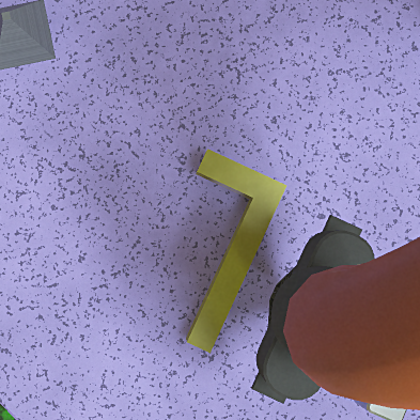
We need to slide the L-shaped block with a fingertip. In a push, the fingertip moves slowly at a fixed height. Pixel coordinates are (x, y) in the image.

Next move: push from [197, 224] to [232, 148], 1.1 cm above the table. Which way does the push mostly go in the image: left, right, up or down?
up

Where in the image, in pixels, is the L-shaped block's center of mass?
[233, 240]

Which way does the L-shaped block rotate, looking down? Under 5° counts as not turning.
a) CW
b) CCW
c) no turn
a
